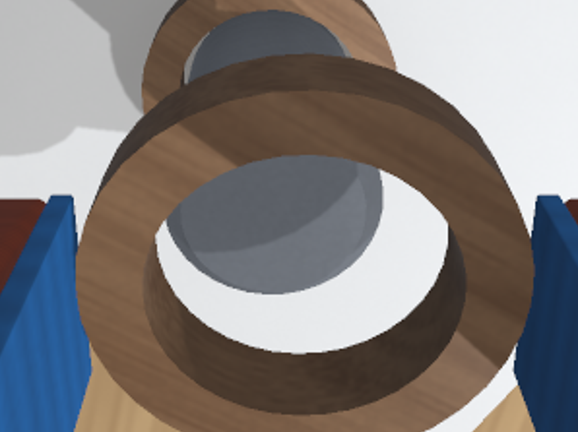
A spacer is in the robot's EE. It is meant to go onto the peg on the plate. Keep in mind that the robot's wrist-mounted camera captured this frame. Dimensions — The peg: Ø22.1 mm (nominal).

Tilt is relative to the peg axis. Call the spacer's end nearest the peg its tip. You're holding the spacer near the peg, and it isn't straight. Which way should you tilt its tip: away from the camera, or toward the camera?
away
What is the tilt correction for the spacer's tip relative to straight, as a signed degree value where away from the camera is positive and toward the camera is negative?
+2°
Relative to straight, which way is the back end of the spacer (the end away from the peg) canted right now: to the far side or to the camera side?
Far side
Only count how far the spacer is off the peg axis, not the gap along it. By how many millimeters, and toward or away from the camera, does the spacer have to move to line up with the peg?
4.2 mm away from the camera.
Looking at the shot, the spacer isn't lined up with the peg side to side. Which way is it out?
Right
